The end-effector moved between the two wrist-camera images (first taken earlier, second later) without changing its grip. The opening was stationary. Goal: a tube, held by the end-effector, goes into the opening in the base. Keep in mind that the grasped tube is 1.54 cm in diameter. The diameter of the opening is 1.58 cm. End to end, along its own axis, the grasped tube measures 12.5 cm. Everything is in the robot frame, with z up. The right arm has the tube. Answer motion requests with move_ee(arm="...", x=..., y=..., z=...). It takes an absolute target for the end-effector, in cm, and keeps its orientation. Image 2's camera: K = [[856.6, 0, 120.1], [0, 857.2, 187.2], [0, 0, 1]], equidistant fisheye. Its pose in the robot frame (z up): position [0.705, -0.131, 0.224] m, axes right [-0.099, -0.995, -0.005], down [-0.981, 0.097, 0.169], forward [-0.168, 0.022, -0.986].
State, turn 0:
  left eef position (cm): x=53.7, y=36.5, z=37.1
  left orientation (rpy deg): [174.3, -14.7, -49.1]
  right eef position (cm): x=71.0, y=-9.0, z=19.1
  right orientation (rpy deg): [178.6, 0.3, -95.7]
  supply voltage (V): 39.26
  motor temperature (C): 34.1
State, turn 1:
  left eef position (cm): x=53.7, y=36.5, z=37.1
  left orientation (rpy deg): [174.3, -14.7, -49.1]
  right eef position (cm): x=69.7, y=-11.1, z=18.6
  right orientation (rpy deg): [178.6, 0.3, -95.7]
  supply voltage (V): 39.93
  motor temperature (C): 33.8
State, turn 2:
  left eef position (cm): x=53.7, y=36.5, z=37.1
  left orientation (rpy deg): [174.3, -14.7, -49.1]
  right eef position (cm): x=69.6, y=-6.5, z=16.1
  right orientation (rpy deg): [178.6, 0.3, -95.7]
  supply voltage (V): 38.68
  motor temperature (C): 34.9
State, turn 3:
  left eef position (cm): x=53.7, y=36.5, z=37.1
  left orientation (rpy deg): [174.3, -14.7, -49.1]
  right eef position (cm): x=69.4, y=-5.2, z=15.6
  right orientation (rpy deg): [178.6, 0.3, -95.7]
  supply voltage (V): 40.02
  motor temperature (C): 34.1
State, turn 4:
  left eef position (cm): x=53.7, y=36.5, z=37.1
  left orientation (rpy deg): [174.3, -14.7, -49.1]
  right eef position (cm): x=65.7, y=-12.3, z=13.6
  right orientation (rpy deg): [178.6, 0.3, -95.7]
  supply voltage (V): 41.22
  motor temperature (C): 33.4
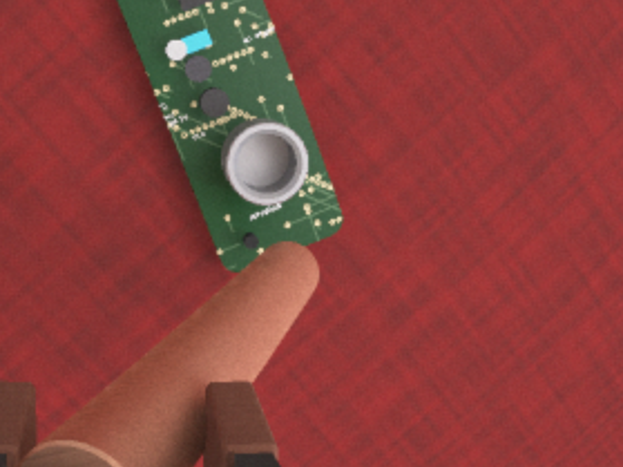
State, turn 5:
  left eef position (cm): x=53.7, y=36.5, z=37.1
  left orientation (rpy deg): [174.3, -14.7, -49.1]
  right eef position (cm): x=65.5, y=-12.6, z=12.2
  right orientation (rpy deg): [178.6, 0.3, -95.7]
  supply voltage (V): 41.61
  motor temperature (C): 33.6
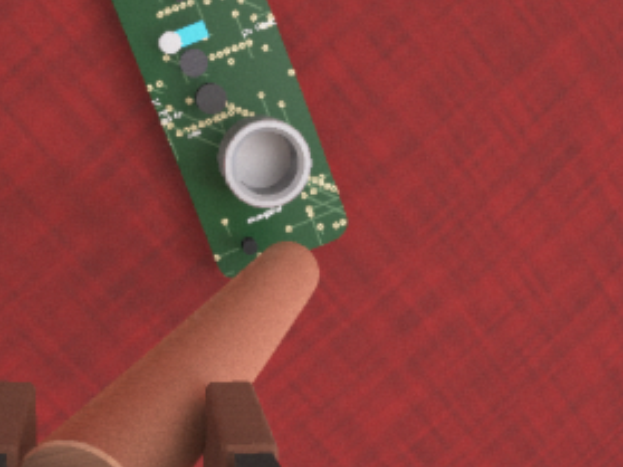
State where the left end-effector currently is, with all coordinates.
x=53.7, y=36.5, z=37.1
